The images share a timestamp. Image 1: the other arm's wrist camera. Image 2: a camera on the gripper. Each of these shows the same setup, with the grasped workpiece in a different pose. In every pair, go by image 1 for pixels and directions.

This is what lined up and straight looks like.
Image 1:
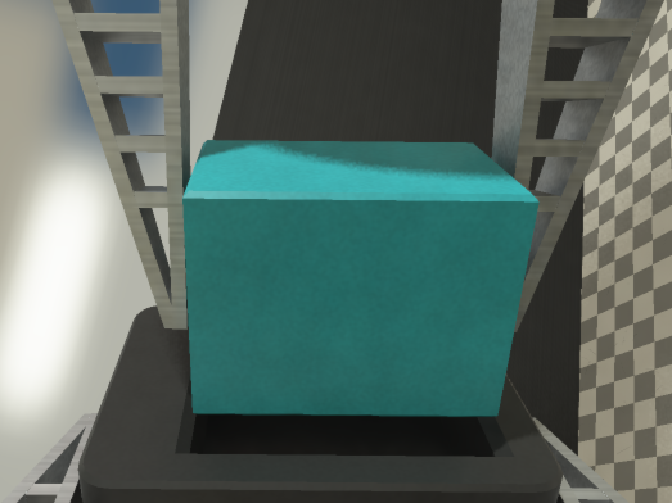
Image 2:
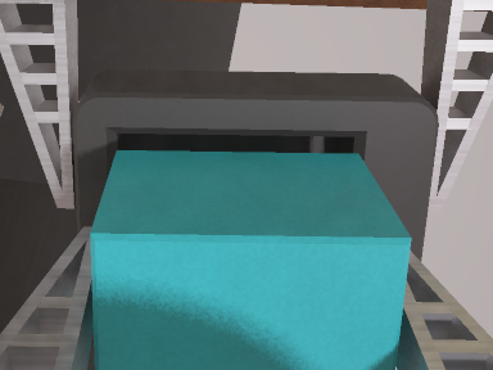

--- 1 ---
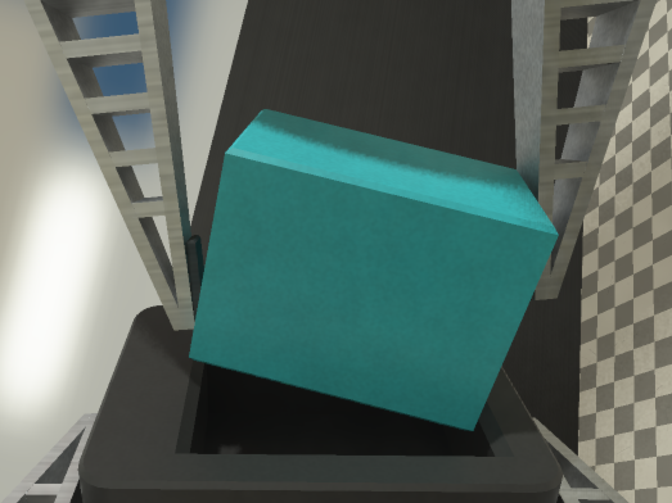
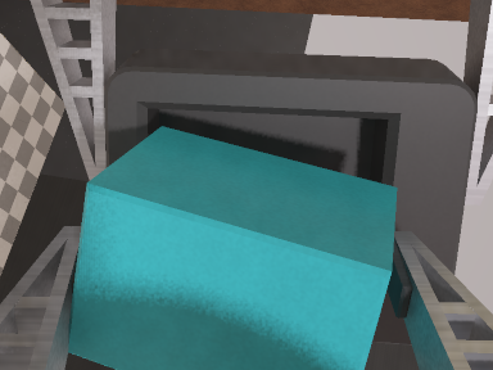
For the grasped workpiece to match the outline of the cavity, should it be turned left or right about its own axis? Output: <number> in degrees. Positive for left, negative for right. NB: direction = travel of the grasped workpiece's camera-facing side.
-8

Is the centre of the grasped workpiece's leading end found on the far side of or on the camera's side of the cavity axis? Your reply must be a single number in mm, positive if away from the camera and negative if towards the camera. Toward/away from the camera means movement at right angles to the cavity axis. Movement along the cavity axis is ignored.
5

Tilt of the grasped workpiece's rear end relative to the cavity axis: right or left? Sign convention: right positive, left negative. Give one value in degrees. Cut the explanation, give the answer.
11

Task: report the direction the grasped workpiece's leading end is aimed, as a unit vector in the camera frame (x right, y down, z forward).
[-0.20, 0.86, 0.46]

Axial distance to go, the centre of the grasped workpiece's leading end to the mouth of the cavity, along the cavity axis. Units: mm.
5 mm

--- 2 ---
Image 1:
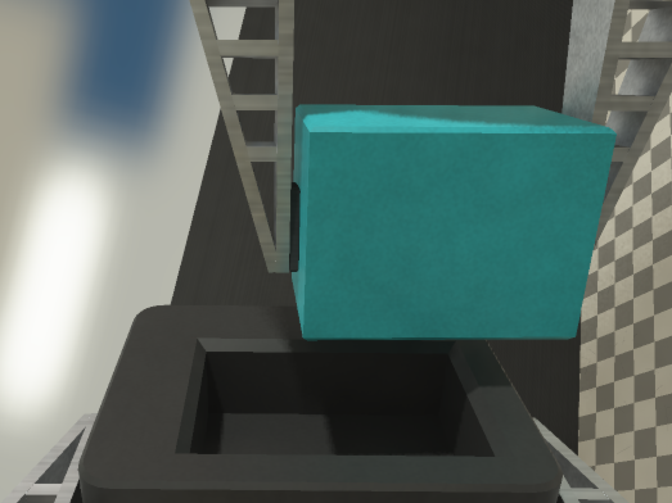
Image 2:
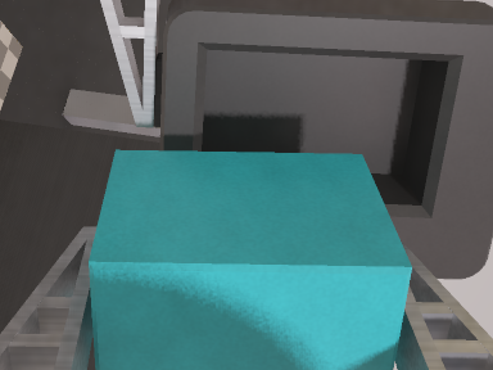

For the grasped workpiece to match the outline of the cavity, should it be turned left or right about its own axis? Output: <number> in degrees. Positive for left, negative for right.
2

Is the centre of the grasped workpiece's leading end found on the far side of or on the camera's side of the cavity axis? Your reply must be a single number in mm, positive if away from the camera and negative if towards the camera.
19

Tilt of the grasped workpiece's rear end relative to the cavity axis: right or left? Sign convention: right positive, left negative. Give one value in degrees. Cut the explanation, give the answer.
-1

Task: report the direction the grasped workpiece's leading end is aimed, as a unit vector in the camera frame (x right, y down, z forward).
[-0.01, 0.92, 0.39]

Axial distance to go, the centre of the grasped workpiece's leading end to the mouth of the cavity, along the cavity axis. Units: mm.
9 mm

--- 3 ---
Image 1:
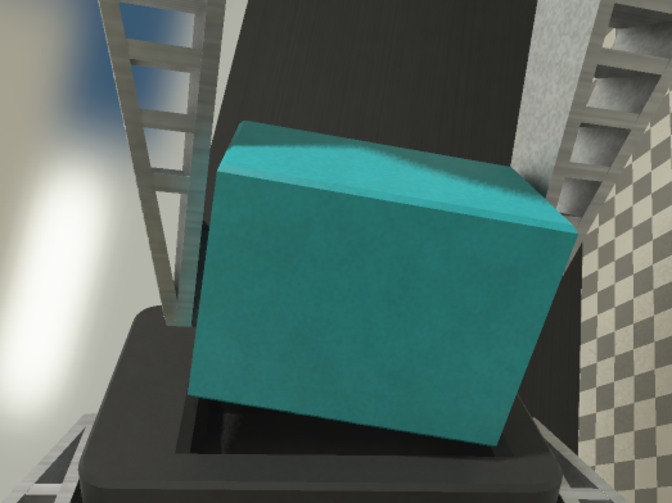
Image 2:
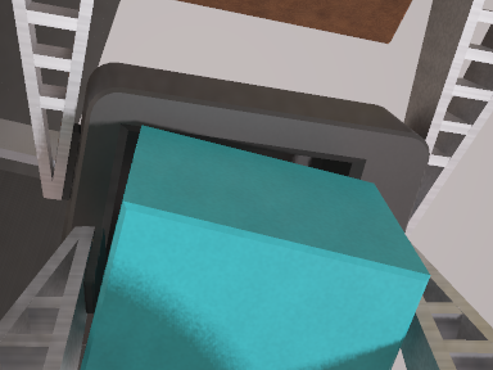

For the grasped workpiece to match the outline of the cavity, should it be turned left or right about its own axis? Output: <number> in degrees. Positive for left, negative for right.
-3

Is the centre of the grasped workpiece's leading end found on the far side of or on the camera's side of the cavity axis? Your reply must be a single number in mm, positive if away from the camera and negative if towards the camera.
-3

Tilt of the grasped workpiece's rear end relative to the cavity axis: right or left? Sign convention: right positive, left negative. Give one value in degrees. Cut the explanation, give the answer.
9

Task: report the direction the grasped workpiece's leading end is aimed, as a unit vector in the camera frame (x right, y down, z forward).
[-0.16, 0.88, 0.44]

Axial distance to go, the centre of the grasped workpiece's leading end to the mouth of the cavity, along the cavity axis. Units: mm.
6 mm
